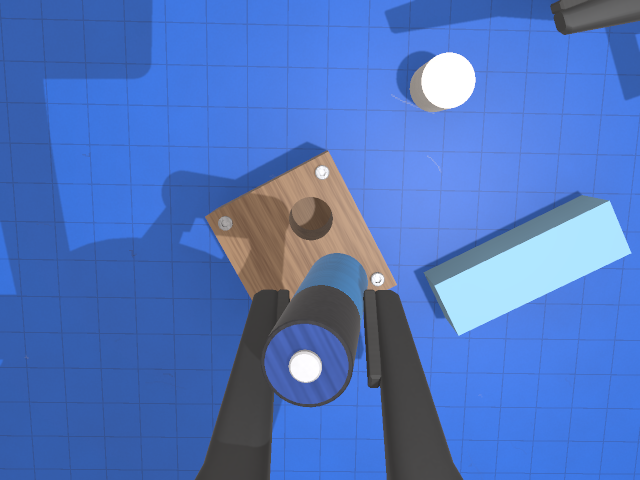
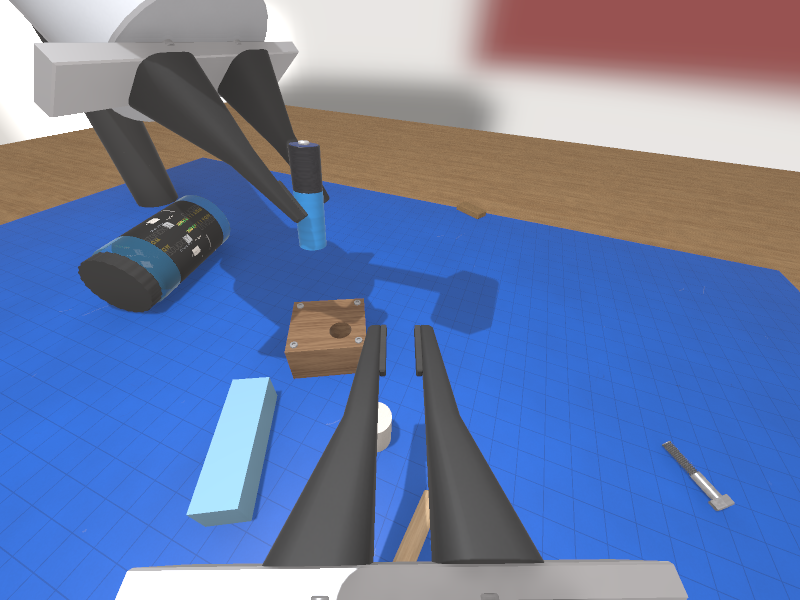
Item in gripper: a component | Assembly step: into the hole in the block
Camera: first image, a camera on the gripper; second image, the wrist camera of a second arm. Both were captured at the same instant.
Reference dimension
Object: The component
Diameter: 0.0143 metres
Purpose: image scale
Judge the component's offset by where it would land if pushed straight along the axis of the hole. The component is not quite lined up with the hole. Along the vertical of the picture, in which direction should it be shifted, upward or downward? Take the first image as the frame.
Upward
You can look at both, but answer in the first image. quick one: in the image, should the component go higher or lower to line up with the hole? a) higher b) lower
a
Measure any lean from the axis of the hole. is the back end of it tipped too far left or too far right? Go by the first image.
left
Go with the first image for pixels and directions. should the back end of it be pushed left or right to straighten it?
right
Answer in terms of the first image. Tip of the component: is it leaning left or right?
Right.
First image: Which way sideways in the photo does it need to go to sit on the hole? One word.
left
